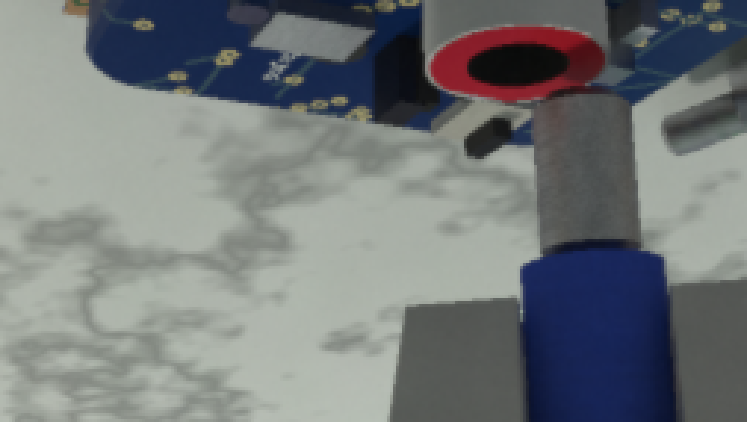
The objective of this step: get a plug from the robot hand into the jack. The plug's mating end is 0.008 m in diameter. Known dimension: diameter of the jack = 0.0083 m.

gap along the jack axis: 1.9 mm
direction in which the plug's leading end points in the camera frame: [-0.07, -0.99, 0.13]
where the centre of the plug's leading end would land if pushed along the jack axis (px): (579, 74)
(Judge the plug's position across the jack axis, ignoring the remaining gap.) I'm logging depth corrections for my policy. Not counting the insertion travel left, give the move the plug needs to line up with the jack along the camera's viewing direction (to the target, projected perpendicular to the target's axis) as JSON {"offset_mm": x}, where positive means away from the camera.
{"offset_mm": -2.7}
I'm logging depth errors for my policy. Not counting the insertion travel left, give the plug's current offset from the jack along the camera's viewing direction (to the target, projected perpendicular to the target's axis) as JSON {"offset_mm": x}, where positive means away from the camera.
{"offset_mm": 2.7}
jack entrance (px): (517, 65)
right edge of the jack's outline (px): (569, 61)
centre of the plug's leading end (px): (580, 96)
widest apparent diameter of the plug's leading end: 69 px
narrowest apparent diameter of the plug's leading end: 22 px
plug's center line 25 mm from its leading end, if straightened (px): (604, 399)
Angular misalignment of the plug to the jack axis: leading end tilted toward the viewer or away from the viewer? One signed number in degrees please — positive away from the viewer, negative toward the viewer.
-5
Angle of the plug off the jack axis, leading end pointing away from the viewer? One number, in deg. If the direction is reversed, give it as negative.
-5
